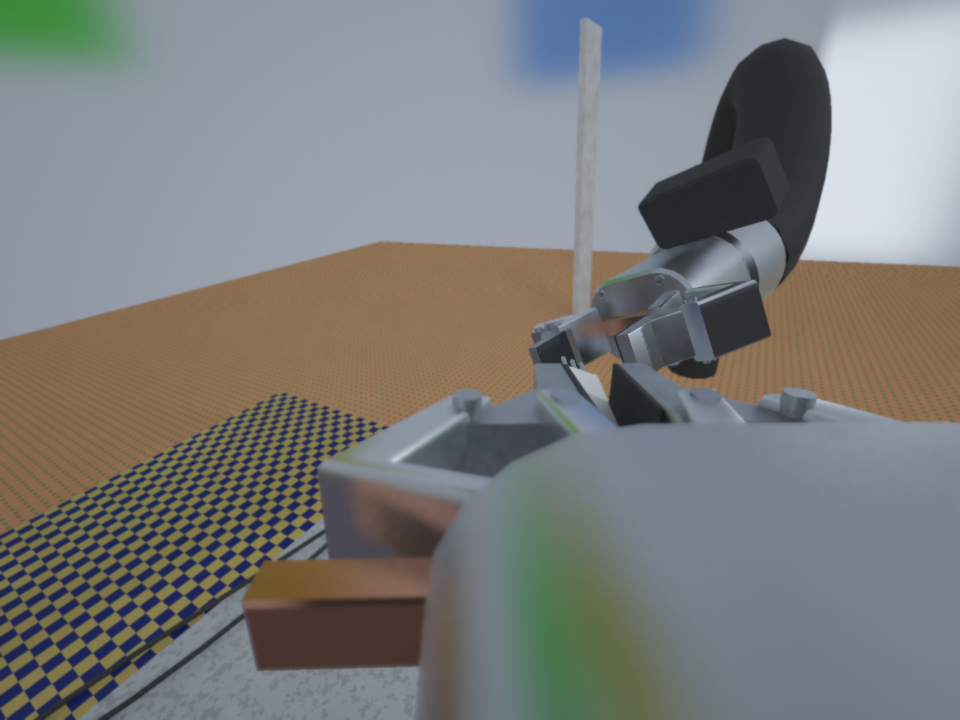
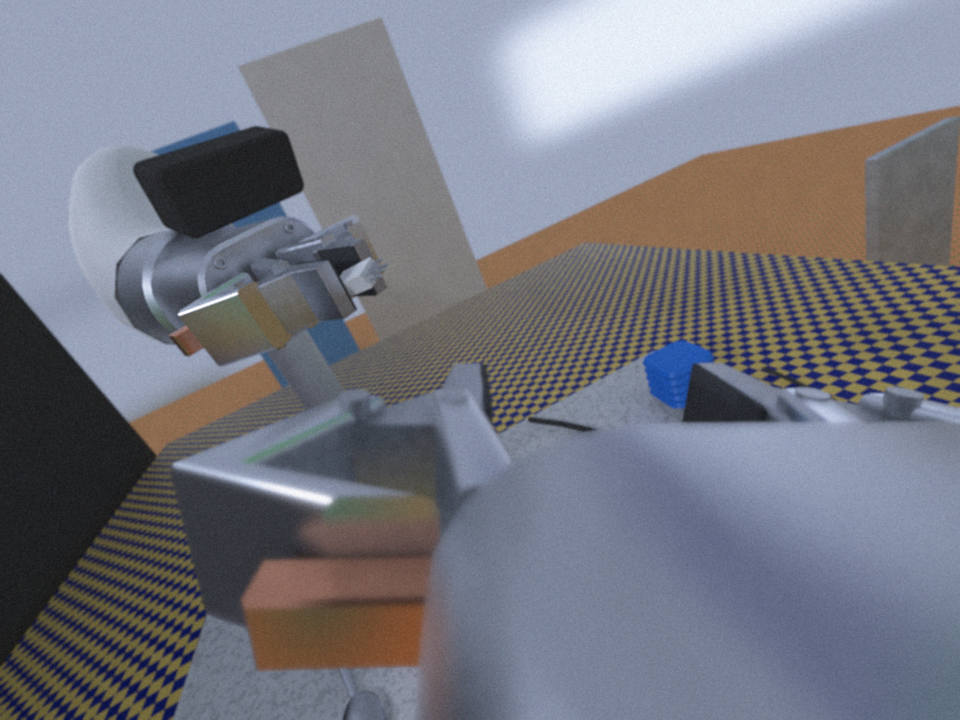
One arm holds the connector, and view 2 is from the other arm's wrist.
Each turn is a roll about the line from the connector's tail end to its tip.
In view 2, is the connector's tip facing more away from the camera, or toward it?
toward

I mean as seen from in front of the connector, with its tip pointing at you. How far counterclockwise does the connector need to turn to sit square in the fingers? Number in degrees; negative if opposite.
-20

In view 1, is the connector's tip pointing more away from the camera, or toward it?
away

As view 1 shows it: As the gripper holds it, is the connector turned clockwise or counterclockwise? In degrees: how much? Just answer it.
clockwise, 20°
